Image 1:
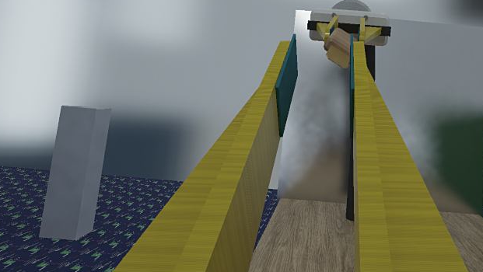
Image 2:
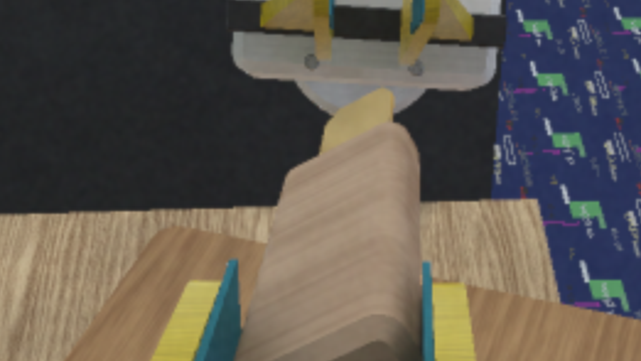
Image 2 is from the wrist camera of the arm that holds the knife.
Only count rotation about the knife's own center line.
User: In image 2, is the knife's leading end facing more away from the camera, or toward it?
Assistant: away
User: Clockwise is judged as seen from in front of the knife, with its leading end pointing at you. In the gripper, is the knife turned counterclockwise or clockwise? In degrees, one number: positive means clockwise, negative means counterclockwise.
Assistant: +28
